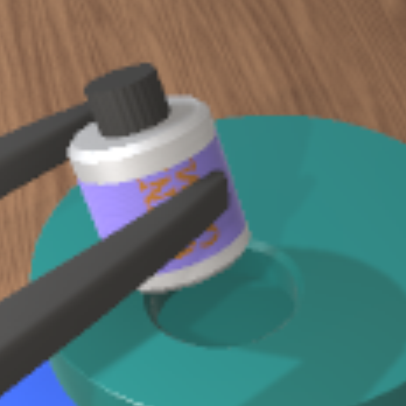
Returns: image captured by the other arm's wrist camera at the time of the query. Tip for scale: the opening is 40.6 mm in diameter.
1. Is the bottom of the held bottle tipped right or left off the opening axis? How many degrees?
11° right
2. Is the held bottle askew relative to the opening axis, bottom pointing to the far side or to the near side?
near side
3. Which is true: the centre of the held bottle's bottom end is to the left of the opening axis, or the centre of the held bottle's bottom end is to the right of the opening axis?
left
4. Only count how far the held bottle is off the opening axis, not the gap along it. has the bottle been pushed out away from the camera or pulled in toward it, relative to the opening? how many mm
pushed out away from the camera, 4.9 mm
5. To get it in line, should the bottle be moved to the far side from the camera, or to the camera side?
To the camera side, 4.9 mm.
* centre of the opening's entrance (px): [223, 290]
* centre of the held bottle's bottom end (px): [185, 260]
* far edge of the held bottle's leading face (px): [186, 236]
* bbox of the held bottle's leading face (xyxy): [126, 231, 245, 292]
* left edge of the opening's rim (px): [150, 299]
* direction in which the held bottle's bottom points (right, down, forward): [0.26, 0.82, 0.51]
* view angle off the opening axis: 47°
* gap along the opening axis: 8.0 mm
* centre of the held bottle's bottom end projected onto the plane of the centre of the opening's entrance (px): [188, 282]
